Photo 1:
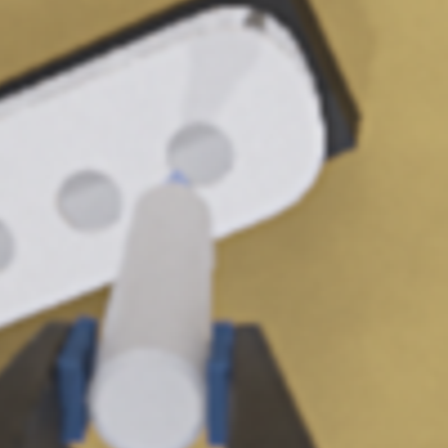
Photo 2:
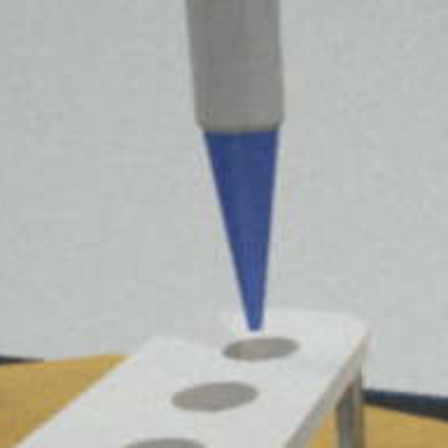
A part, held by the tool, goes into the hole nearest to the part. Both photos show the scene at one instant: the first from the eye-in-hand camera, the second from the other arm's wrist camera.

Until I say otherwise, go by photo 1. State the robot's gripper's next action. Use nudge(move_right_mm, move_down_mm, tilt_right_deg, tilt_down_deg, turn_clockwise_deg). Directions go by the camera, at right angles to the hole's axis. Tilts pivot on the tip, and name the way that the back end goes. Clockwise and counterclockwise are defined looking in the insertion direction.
nudge(3.8, -2.7, -2, 0, 0)
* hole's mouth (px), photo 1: [200, 155]
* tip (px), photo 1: [177, 176]
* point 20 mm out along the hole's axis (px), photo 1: [193, 182]
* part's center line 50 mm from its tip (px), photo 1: [166, 261]
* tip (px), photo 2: [255, 329]
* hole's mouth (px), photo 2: [261, 348]
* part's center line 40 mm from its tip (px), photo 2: [234, 35]
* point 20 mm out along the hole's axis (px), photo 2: [248, 216]
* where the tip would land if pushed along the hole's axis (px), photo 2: [258, 358]
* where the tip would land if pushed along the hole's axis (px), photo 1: [178, 170]
